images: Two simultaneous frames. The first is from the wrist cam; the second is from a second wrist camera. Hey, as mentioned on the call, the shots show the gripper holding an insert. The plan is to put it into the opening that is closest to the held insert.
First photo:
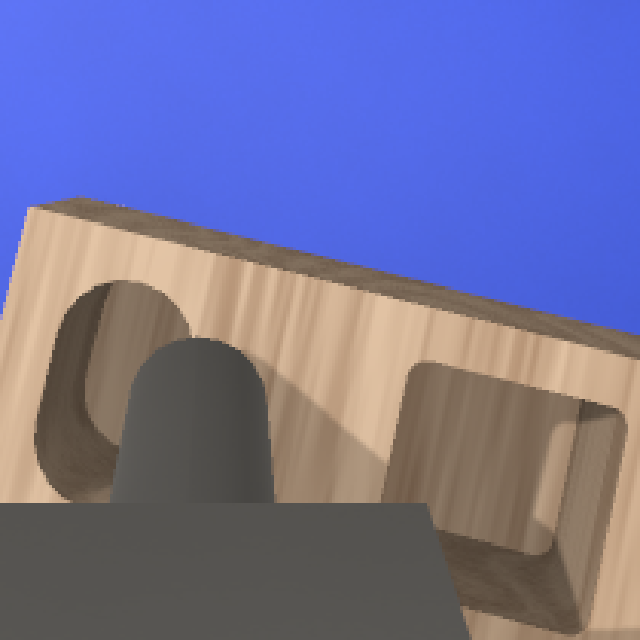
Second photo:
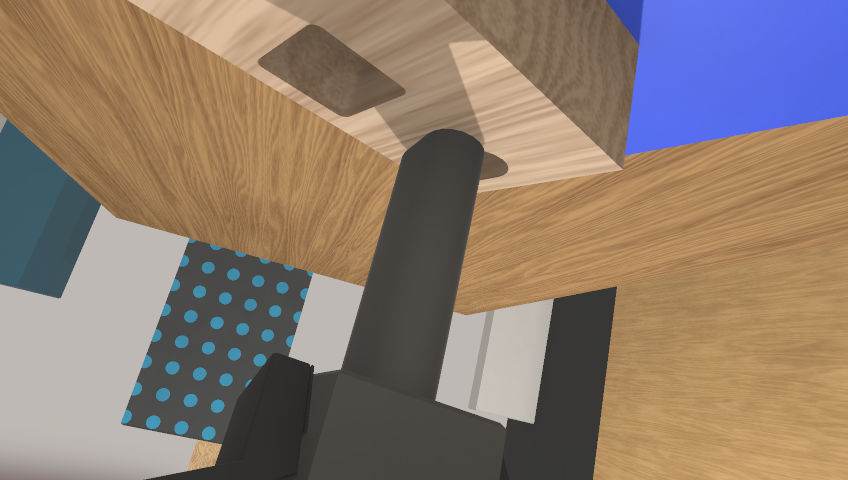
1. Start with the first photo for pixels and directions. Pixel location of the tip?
(197, 450)

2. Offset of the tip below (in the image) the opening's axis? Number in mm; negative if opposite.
6.1

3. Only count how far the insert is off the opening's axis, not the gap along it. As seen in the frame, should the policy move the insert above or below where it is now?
Above

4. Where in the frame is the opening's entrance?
(113, 394)

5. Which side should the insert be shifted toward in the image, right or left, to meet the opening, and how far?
Left, 11.4 mm

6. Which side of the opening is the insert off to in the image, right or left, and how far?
Right, 11.4 mm

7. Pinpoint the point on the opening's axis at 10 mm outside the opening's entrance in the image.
(101, 407)

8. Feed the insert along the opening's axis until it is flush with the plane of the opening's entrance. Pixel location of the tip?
(200, 444)

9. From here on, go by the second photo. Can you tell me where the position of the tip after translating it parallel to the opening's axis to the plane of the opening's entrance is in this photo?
(444, 146)

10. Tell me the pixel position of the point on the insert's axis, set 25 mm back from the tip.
(422, 234)

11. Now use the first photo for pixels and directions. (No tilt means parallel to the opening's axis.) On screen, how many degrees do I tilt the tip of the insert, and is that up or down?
9°, down

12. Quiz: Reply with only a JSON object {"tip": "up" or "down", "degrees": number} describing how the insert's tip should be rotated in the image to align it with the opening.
{"tip": "down", "degrees": 9}

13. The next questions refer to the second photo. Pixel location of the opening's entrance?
(464, 167)

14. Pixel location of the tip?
(441, 157)

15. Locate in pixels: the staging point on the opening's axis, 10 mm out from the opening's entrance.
(457, 196)

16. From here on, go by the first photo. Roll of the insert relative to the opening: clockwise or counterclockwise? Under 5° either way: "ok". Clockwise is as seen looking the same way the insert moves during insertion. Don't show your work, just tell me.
counterclockwise

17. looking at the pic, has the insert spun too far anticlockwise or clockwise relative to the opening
anticlockwise

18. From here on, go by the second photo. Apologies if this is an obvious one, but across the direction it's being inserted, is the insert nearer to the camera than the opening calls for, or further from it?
nearer
